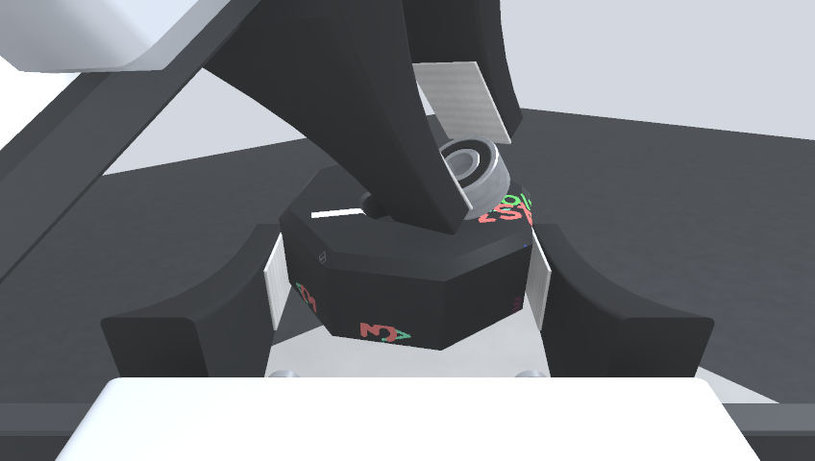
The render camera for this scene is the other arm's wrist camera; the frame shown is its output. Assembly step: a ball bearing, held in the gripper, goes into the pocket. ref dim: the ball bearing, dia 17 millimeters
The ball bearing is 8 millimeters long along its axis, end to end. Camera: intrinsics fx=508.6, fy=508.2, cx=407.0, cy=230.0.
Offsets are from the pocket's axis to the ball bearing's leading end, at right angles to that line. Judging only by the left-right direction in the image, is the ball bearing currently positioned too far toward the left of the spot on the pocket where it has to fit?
No

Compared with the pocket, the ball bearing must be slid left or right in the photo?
Left

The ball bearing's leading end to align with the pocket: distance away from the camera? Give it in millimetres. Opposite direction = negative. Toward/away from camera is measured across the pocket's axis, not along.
3.4

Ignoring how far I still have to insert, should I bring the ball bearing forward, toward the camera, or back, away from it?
I should bring it back.

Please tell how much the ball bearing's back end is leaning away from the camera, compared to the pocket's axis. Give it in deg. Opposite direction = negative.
-20

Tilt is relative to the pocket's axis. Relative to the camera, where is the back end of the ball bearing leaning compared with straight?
Toward the camera

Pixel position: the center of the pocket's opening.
(398, 202)

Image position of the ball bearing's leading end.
(472, 189)

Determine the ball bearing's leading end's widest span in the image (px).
78 px

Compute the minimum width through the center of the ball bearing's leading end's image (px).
53 px

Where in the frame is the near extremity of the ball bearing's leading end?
(479, 216)

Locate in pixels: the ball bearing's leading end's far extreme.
(466, 164)

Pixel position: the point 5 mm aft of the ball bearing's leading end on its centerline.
(464, 174)

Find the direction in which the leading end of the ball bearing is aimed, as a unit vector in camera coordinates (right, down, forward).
[0.45, 0.58, 0.69]

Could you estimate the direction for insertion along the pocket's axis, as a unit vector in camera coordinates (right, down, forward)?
[-0.01, 0.85, 0.52]

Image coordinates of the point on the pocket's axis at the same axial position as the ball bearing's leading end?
(398, 179)

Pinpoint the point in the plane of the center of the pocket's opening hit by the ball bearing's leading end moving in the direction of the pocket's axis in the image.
(470, 212)

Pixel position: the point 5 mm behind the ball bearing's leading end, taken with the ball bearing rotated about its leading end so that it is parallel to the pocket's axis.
(474, 168)

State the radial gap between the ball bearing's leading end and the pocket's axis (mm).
16.9 mm
